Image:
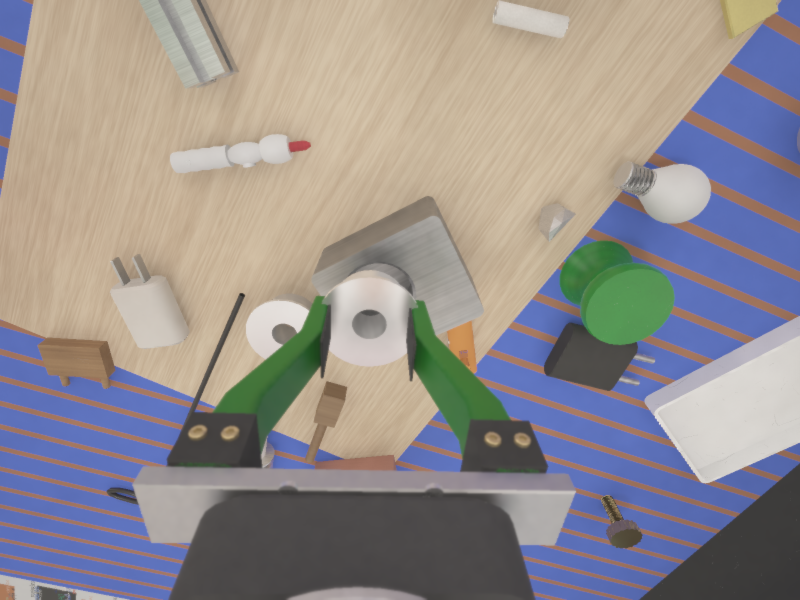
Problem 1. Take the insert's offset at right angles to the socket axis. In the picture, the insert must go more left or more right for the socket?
More right
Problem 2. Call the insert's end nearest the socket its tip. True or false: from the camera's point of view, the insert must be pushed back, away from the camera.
True
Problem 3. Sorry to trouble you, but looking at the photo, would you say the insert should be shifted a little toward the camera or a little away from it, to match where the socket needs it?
away
